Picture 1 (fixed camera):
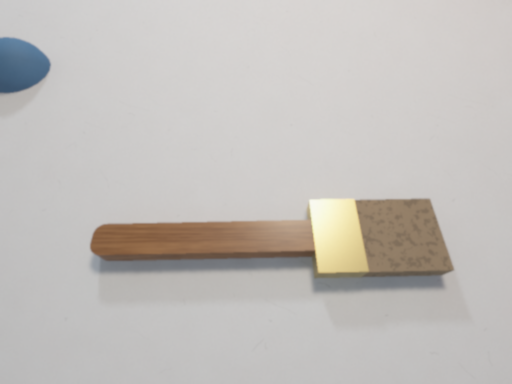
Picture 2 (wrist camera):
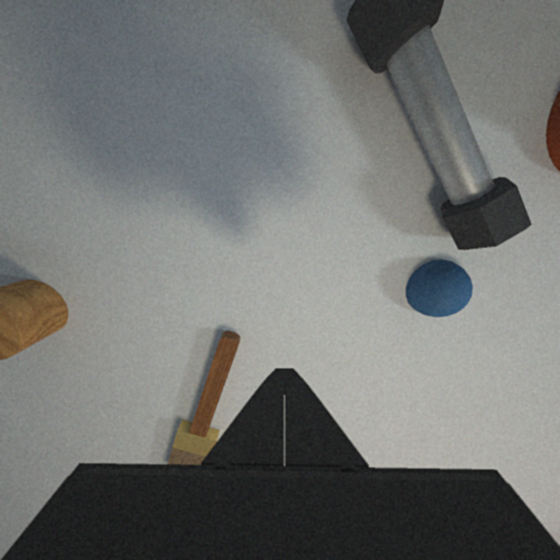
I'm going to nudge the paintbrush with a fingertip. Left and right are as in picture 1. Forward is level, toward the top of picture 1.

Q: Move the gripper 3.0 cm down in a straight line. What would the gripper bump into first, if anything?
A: Nothing
